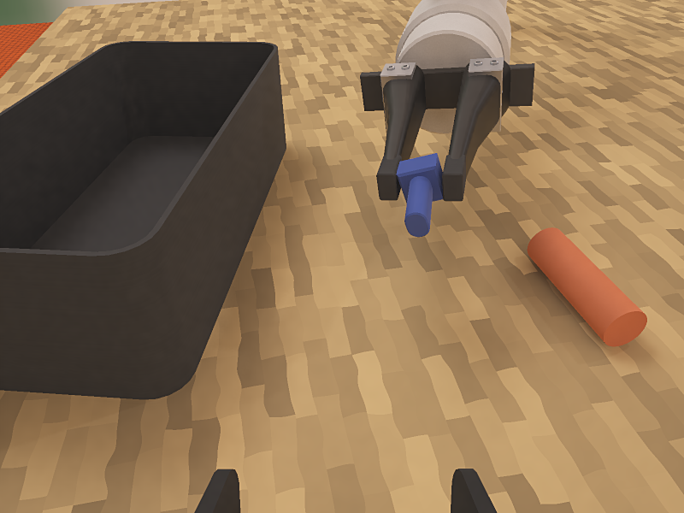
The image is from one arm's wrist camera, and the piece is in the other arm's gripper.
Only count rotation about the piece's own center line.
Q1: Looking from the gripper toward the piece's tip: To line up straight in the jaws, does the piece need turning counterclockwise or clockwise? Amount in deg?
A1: counterclockwise, 11.9°
